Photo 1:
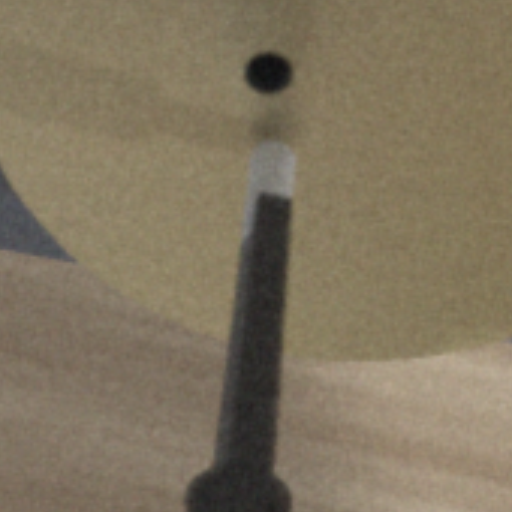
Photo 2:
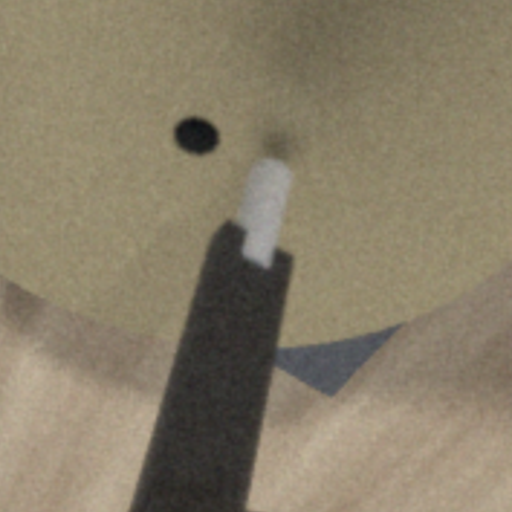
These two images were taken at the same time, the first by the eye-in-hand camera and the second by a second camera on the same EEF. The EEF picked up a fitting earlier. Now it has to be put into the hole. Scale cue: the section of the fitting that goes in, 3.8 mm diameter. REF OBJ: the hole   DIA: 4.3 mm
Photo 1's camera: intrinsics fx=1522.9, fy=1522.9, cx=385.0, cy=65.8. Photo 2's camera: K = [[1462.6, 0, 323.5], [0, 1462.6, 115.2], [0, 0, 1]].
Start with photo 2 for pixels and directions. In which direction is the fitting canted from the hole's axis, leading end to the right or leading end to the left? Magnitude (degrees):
0 deg
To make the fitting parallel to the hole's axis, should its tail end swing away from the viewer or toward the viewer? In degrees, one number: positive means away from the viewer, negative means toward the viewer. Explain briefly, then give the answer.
If it were straight, the fitting would be seen about 37° from end-on
It's seen about 40° from end-on
Its tail end leans 40 - 37 = 3° away from the viewer, so its leading end points toward the viewer
Answer: -3
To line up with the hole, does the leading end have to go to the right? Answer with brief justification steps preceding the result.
Leading end at (270,174), hole at (196,136)
Gap along the axis ≈ 2.2 mm
Pushed straight in, it lands at (273,160)
Its miss has a component of 81.1 px to the right
Scale that way ≈ 11.19 px/mm
Offset = 81.1 / 11.19 = 7.2 mm
Answer: no
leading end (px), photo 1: (273,158)
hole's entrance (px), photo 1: (268,73)
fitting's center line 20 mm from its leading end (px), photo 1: (257,310)
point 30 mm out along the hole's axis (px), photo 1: (263,303)
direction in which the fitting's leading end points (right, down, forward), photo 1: [-0.01, -0.52, 0.85]
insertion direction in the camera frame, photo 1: [-0.05, -0.52, 0.85]
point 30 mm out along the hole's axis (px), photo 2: (120,371)
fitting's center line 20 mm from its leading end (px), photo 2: (230,336)
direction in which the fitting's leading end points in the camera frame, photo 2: [0.12, -0.59, 0.80]
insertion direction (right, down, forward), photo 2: [0.11, -0.56, 0.82]
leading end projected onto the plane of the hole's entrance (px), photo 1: (273,143)
